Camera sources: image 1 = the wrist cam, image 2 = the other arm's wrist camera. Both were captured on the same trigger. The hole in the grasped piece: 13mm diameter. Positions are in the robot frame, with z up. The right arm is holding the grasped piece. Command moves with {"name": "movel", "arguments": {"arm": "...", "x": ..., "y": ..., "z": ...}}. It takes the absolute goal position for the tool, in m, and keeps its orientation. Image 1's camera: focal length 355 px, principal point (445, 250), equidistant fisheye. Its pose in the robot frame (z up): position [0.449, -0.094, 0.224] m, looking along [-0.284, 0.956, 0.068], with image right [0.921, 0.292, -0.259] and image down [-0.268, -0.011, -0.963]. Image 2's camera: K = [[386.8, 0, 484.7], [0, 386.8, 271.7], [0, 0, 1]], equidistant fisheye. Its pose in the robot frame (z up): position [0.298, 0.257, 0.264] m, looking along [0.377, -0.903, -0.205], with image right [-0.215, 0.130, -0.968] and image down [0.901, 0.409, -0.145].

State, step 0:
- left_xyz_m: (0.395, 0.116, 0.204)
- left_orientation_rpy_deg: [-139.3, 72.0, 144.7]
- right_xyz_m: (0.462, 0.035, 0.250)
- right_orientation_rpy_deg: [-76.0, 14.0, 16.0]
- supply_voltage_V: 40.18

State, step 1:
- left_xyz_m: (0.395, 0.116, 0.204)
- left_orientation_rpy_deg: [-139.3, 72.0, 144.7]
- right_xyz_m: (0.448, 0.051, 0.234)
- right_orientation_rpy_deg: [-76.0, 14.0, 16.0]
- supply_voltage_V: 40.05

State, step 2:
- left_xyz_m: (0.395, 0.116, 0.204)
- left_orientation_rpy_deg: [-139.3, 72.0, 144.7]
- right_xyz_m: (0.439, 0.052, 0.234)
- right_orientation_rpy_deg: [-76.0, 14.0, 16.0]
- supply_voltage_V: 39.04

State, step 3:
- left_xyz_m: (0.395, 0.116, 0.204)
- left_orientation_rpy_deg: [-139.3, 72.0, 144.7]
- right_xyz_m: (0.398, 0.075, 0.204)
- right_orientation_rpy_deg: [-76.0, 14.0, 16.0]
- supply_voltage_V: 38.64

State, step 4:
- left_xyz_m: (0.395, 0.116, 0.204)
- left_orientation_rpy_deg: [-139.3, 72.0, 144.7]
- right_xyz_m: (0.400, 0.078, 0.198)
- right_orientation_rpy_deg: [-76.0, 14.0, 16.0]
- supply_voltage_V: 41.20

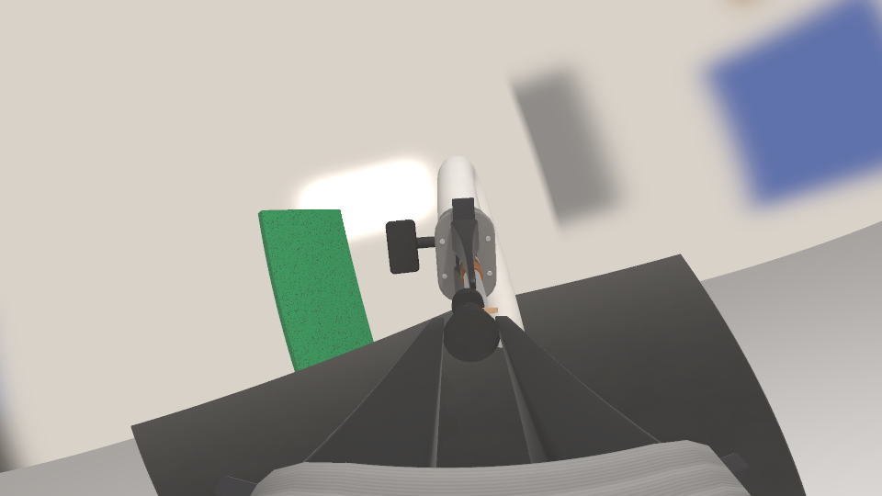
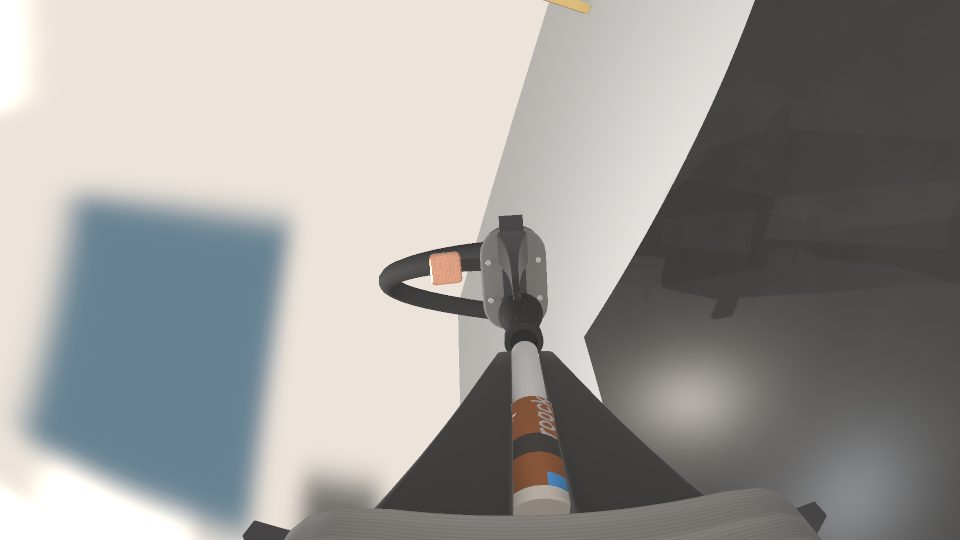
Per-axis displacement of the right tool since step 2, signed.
(-0.039, 0.026, -0.036)
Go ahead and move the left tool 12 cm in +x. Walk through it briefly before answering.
Now at (0.395, 0.116, 0.204)
Move by (0.120, 0.000, 0.000)
x: 0.395 + 0.120 = 0.515
y: 0.116 + 0.000 = 0.116
z: 0.204 + 0.000 = 0.204
So: {"name": "movel", "arguments": {"arm": "left", "x": 0.515, "y": 0.116, "z": 0.204}}
